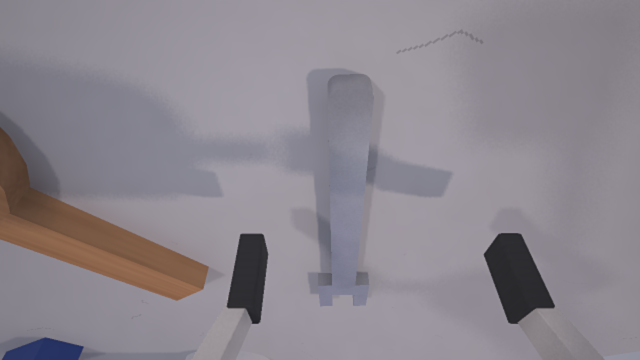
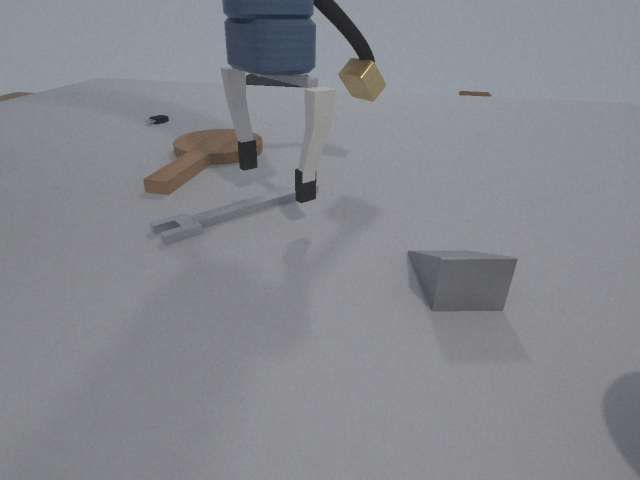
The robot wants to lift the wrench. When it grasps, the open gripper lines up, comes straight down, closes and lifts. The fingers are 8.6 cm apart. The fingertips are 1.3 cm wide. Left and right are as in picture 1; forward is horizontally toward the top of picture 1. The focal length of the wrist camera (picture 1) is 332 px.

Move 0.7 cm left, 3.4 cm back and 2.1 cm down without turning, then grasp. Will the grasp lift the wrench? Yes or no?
Yes

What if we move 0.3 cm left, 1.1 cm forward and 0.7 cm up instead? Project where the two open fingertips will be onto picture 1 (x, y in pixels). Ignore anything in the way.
(253, 244) and (501, 244)

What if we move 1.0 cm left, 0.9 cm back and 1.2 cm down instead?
(249, 230) and (449, 230)

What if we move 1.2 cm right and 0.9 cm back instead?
(299, 255) and (511, 255)
